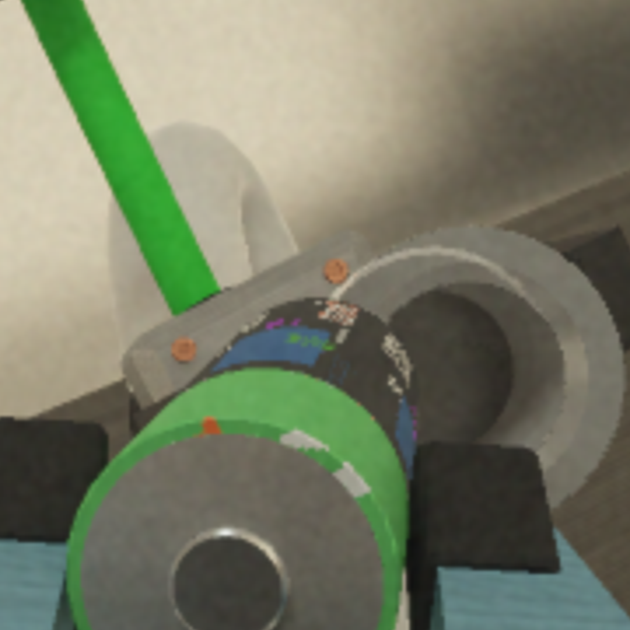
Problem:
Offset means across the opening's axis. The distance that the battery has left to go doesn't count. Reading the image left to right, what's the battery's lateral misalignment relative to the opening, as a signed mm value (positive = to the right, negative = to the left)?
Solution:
-17 mm
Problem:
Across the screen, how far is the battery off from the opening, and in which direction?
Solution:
17 mm to the left
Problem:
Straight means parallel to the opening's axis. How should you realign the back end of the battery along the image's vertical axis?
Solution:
Tilt it up
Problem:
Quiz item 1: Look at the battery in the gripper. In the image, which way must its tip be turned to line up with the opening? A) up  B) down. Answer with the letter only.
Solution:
B
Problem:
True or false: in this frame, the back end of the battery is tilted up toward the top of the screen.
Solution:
False
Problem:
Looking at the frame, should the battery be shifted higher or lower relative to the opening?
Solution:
Higher
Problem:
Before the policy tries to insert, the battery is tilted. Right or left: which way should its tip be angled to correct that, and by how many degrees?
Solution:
Left, 6 degrees
